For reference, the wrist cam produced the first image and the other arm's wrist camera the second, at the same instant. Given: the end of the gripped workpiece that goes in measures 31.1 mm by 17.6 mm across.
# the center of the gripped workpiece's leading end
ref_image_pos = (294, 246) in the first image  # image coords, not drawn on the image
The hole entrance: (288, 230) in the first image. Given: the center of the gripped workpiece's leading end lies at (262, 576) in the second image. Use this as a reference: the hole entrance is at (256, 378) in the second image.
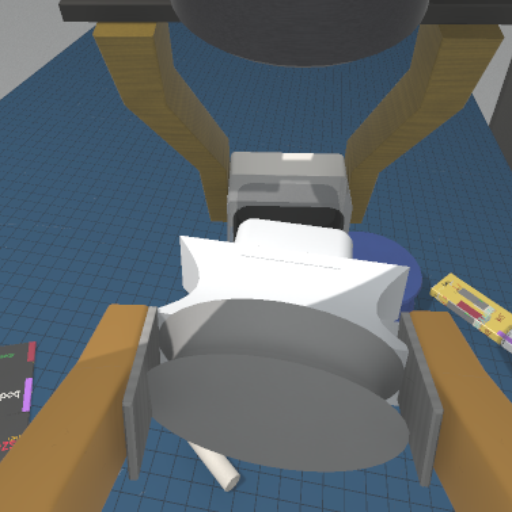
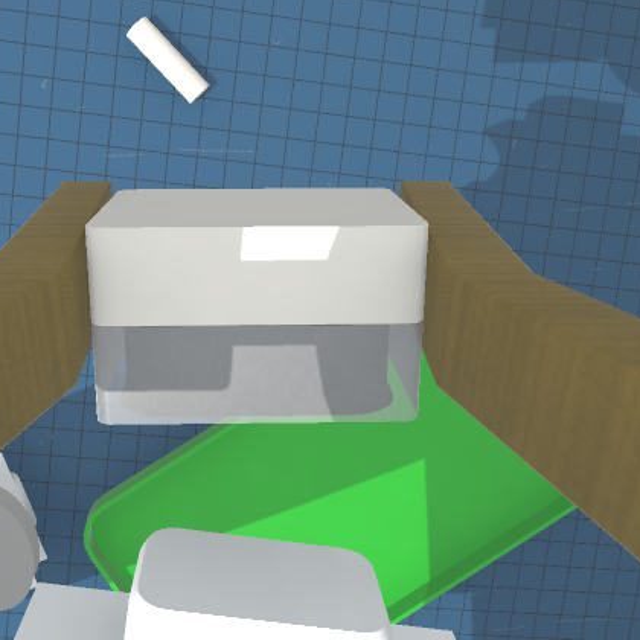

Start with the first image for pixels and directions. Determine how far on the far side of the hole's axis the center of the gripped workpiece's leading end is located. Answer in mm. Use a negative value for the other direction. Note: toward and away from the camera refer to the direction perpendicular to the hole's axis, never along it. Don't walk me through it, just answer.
-14.9

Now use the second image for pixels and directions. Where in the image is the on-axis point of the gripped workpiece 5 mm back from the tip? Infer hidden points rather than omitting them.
(256, 612)

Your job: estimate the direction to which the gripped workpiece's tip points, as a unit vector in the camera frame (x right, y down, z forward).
[0.15, -0.97, -0.18]

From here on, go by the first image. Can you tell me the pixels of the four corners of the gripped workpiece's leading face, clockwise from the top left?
(242, 216), (351, 231), (344, 275), (241, 260)

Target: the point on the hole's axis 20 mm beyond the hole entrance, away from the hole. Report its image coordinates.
(290, 282)

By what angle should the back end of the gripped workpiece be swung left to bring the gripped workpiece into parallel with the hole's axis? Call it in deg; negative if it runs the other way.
-8.3

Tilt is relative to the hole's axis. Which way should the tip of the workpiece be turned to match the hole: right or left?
Left

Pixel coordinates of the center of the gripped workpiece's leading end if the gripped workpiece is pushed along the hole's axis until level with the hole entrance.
(291, 196)

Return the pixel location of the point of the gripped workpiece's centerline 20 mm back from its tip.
(285, 304)

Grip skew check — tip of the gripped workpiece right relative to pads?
Yes

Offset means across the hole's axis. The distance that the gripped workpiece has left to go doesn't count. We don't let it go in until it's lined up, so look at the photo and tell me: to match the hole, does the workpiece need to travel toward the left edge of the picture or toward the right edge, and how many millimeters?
Toward the left edge, 1.7 mm

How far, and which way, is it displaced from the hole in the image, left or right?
1.7 mm right

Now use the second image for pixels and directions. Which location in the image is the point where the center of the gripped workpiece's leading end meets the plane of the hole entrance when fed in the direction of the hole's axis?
(262, 432)

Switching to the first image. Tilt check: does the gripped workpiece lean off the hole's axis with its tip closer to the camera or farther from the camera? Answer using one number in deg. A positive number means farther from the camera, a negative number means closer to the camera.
5.0

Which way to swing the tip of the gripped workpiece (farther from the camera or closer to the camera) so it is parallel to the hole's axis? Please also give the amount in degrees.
5.0 degrees closer

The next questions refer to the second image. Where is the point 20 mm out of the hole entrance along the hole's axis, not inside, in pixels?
(256, 508)

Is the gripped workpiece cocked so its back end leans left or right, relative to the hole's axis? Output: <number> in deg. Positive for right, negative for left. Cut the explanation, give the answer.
-8.6
